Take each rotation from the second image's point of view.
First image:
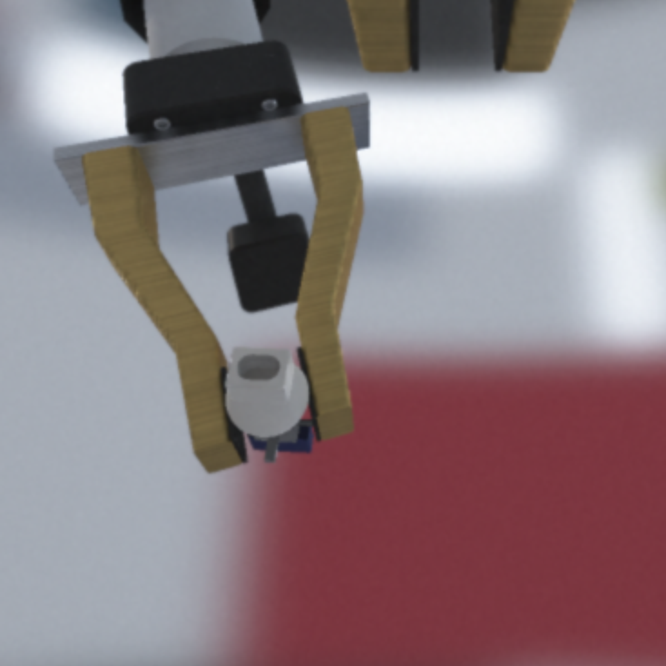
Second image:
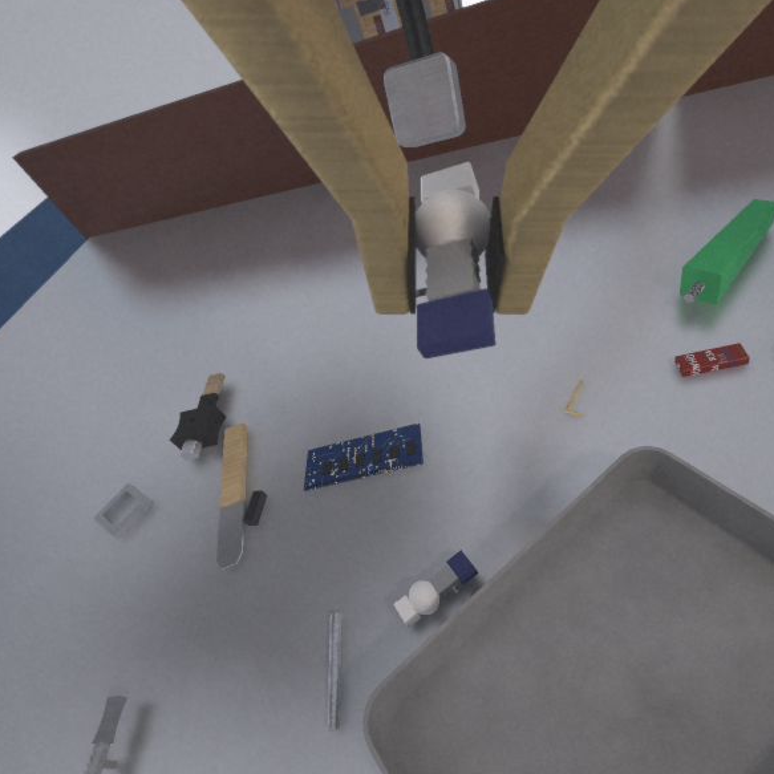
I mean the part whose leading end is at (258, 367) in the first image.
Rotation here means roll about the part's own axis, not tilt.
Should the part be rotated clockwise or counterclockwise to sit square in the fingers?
clockwise
